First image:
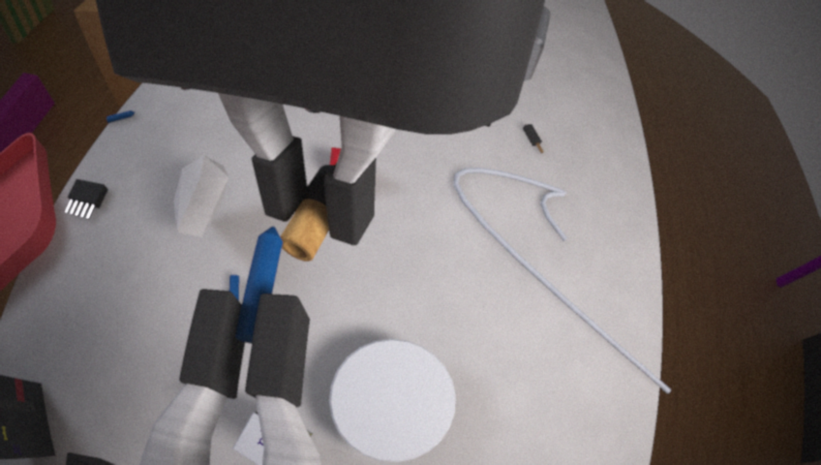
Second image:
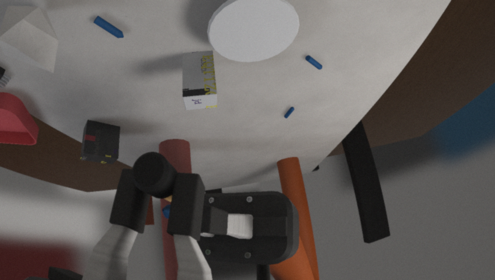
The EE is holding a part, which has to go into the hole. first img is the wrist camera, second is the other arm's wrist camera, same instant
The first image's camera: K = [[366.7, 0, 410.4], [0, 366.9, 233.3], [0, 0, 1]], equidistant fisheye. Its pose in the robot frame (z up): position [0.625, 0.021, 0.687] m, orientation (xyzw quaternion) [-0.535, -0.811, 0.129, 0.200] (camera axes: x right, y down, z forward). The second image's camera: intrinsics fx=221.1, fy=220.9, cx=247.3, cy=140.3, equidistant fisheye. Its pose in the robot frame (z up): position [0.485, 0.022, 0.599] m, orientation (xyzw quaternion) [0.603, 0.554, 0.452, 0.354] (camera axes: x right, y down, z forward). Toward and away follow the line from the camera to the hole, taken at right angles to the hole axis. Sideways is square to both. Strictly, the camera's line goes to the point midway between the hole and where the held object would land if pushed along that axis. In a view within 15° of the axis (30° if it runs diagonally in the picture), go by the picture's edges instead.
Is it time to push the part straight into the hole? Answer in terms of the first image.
Not yet. Swing the part's back end 16 degrees left and 11 degrees away from the camera, pivoting on its tip. Shift the part 9.2 mm right and 6.8 mm away from the camera. Then push it straight in.
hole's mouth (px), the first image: (295, 250)
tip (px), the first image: (273, 227)
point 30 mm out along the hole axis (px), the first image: (248, 334)
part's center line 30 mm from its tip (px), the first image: (252, 324)
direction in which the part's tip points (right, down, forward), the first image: [0.00, -0.82, 0.57]
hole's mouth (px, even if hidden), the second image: (174, 189)
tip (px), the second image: (163, 209)
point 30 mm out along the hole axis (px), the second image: (188, 200)
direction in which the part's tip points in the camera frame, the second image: [-0.32, -0.43, -0.84]
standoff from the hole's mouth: 0.4 mm
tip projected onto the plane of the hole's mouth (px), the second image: (162, 209)
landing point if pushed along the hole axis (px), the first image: (274, 226)
